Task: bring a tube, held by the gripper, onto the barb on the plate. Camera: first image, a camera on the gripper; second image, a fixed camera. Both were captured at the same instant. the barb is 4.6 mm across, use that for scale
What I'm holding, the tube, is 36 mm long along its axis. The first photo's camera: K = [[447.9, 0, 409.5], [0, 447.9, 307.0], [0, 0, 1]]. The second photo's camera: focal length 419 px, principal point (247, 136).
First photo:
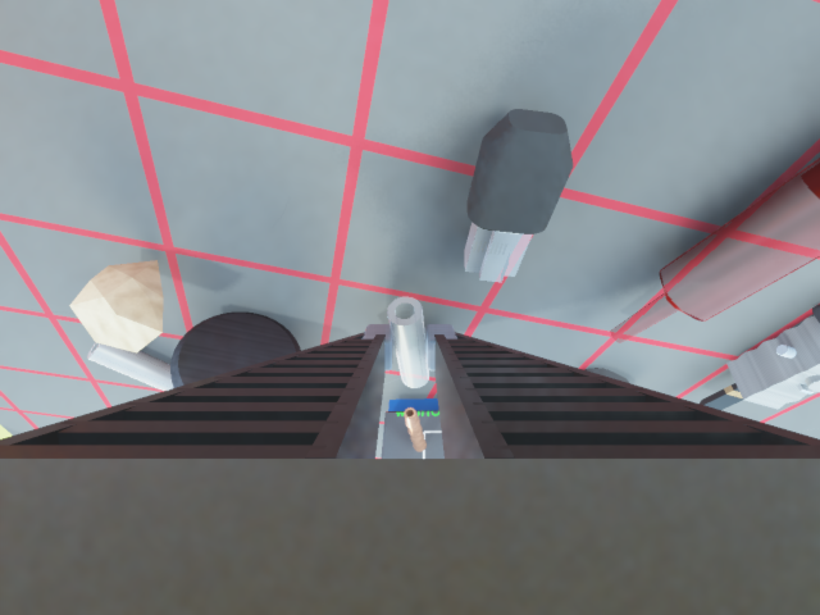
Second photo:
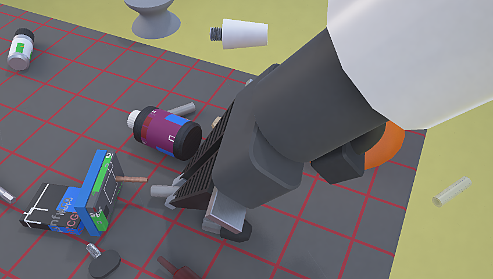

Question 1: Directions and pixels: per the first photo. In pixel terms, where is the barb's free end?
(410, 413)
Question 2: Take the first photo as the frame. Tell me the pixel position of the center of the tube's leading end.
(415, 375)
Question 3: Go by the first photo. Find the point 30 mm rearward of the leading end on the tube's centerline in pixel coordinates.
(406, 323)
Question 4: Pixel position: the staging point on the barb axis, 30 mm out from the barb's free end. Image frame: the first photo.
(393, 359)
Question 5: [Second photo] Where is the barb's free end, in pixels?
(147, 180)
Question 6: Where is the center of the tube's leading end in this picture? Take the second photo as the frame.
(152, 190)
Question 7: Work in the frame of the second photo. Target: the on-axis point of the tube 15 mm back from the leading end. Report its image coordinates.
(170, 191)
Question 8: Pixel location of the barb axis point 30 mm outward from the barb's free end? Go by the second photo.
(186, 181)
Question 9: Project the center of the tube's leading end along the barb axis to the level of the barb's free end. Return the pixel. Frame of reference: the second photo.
(150, 190)
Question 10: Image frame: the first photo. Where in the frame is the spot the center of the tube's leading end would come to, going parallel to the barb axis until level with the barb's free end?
(416, 378)
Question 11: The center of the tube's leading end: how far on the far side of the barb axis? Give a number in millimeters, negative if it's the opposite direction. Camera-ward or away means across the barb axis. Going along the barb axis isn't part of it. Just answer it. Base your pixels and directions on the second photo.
8.9
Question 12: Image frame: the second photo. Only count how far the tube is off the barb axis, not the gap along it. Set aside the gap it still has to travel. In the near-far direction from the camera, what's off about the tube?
It's too far from the camera.
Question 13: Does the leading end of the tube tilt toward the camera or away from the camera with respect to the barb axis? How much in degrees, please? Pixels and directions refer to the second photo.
away, 5°
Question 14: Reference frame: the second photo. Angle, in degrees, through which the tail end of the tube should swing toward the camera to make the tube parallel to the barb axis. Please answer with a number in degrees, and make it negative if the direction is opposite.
-5
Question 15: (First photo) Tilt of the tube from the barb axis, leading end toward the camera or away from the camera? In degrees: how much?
away, 4°
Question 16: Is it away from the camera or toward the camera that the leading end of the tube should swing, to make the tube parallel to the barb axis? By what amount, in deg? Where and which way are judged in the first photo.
toward, 4°
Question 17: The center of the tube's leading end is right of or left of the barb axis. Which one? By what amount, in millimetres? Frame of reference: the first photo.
right, 4.7 mm
